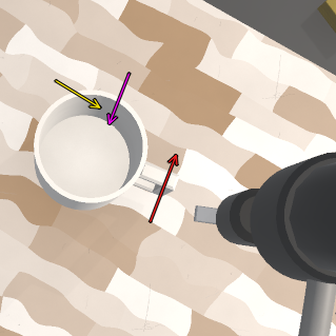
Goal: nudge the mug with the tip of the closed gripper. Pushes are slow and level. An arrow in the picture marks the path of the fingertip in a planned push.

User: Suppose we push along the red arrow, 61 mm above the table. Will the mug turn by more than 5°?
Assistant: Yes.
